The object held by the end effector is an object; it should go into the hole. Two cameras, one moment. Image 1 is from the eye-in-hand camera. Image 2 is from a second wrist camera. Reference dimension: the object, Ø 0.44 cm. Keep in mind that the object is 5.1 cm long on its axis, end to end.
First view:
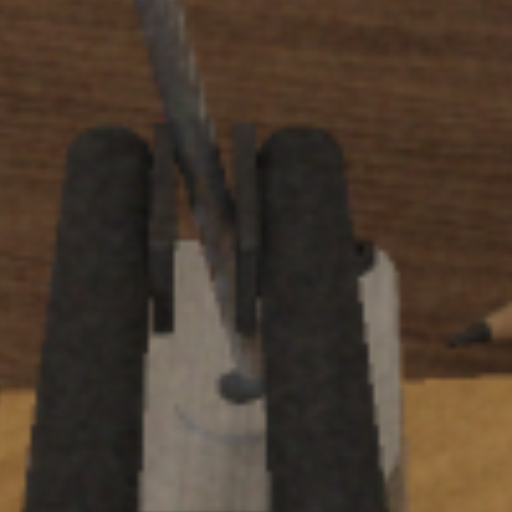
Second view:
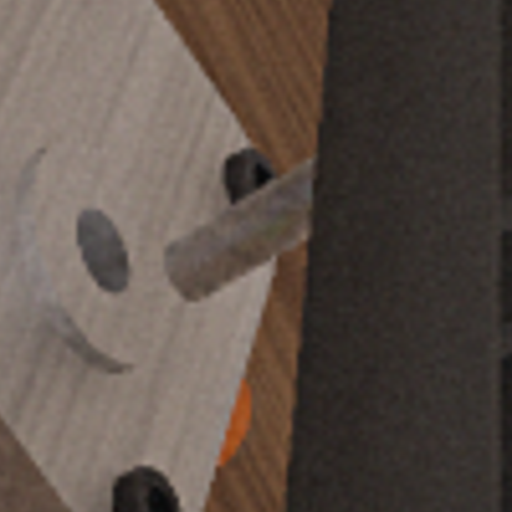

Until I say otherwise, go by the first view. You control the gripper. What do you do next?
Swing the object's tail end 6.5° to the right, pivoting on its tip. Move the object 1.6 mm to the left and 4.0 mm away from the viewer. Then slide it straight in.
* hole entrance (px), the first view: [243, 385]
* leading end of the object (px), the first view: [255, 364]
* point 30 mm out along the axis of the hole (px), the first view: [217, 177]
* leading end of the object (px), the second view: [185, 272]
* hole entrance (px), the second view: [103, 250]
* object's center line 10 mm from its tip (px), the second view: [296, 205]
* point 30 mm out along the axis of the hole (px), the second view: [466, 86]
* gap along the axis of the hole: 6.6 mm
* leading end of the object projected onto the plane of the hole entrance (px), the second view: [107, 306]
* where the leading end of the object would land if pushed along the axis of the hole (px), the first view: [260, 407]
